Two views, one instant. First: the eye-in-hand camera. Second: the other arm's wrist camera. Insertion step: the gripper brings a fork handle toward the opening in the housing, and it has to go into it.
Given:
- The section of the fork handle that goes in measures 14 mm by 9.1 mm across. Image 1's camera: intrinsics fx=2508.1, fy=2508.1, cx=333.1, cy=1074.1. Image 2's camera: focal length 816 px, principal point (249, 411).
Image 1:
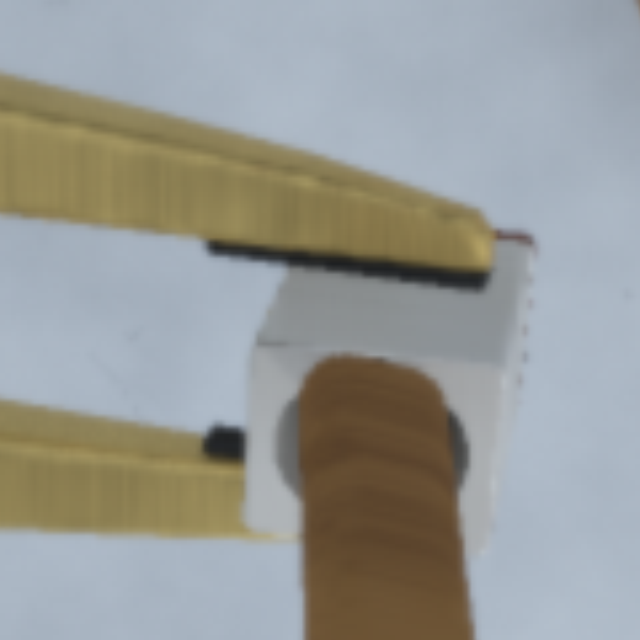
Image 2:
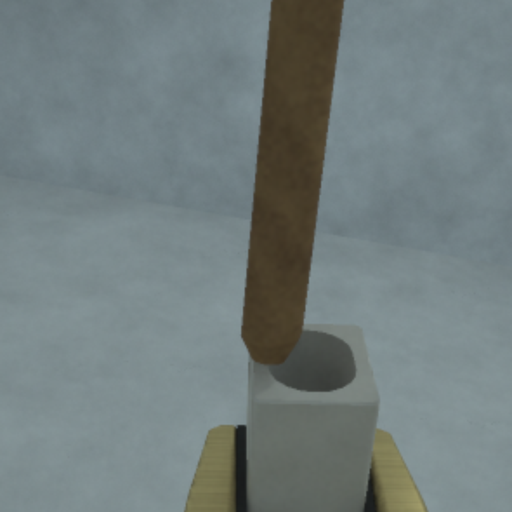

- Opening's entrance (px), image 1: (370, 452)
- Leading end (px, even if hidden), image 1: (371, 387)
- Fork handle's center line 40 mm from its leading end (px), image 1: (386, 599)
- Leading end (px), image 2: (269, 355)
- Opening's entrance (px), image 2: (311, 359)
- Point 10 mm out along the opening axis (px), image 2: (316, 304)
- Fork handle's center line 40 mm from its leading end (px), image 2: (298, 88)
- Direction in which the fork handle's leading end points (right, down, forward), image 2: [-0.09, 0.90, 0.43]
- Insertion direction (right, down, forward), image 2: [-0.03, 0.82, 0.58]
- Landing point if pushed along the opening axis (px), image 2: (269, 359)
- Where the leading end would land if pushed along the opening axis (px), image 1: (372, 383)

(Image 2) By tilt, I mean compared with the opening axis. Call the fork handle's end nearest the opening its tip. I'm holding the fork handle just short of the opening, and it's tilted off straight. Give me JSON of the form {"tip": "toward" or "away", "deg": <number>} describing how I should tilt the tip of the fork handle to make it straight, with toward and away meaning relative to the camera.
{"tip": "away", "deg": 10}

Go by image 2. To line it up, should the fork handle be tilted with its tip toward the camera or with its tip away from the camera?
Tilt it 10° with its tip away from the camera.

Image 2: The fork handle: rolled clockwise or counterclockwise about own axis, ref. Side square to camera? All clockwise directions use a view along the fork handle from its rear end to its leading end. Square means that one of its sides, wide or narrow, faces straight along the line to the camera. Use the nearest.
Clockwise

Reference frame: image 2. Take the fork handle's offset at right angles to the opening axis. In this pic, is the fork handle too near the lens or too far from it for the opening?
Too near

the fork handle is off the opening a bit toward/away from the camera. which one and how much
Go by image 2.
toward, 0.9 mm

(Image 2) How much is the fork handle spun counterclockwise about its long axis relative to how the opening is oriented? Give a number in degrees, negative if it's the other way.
-13

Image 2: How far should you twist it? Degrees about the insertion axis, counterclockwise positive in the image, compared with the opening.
+13

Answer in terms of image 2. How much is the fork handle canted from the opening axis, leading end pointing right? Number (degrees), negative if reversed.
-3

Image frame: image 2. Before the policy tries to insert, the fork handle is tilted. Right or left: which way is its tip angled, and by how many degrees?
Left, 3 degrees

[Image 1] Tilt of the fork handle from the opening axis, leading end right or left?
Left

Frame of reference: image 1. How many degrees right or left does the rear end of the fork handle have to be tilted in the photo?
10° left.
